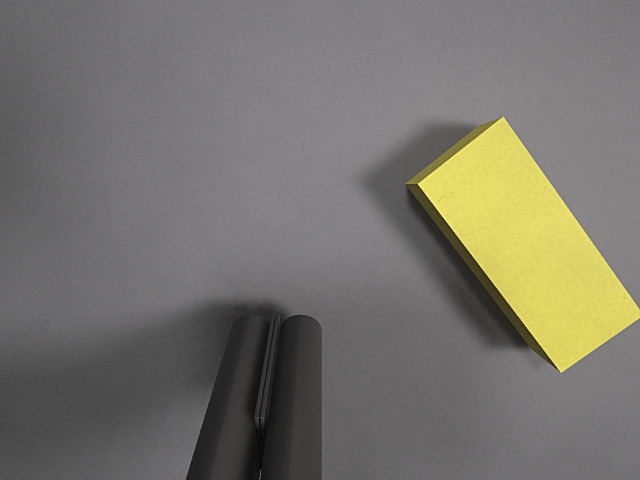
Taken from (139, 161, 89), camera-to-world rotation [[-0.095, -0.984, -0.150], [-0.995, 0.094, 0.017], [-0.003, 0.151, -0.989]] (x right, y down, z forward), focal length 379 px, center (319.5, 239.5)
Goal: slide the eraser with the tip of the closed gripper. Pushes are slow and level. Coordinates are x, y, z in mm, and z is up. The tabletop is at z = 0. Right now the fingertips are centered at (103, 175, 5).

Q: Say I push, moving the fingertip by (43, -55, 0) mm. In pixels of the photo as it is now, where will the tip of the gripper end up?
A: (510, 131)

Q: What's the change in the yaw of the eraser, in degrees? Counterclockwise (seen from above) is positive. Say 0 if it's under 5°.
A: -53
